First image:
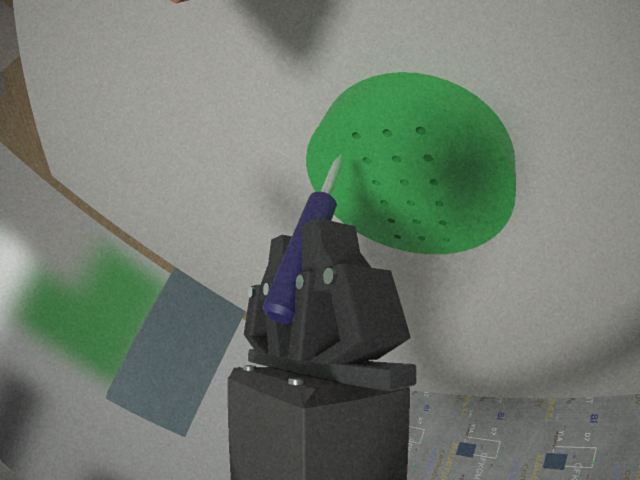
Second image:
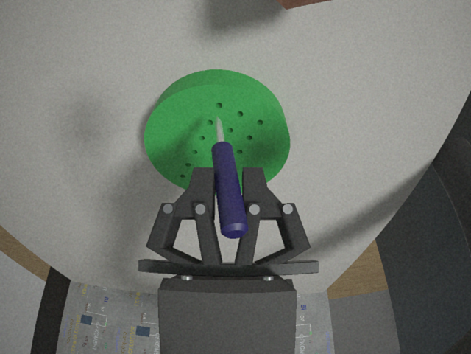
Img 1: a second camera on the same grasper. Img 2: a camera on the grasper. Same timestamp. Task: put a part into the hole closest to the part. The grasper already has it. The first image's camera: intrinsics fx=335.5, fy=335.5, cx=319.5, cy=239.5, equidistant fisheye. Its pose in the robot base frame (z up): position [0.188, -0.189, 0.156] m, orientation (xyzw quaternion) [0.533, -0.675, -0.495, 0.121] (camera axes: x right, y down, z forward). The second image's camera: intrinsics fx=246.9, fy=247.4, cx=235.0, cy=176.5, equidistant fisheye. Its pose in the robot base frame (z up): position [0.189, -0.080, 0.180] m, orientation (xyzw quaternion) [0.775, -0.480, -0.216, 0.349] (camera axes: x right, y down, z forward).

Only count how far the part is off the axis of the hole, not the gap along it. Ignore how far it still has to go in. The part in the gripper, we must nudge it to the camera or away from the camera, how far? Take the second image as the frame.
Away from the camera, 2.6 mm.
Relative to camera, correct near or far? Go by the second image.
Far
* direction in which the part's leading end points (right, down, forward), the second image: [-0.14, -0.75, 0.65]
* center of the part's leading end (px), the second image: (217, 116)
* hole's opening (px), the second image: (218, 105)
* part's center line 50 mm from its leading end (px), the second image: (225, 172)
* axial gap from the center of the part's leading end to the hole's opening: 18.3 mm
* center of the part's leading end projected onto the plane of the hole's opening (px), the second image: (218, 102)
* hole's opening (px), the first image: (356, 135)
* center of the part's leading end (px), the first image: (341, 155)
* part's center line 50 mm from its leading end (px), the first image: (309, 234)
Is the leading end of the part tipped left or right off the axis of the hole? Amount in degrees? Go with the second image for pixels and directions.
left, 8°
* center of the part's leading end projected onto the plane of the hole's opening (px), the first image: (352, 132)
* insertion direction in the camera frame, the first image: [0.36, -0.80, 0.48]
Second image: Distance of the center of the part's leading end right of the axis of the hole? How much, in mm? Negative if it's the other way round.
-0.5
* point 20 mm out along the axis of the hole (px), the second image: (217, 121)
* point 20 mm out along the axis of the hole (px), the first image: (343, 161)
